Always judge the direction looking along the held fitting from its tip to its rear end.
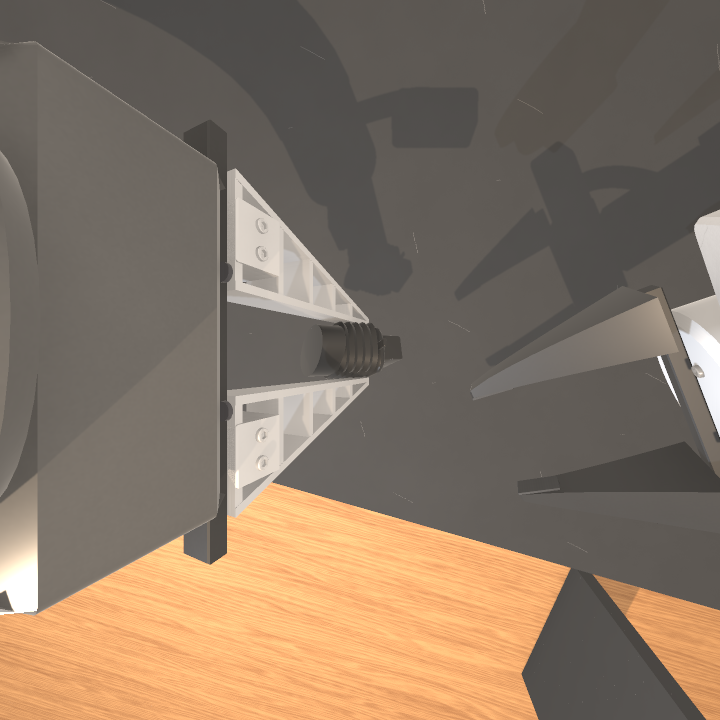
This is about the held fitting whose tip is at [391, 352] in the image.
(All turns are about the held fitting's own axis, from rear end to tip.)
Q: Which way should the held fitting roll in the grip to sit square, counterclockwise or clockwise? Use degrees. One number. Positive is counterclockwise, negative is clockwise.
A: 13
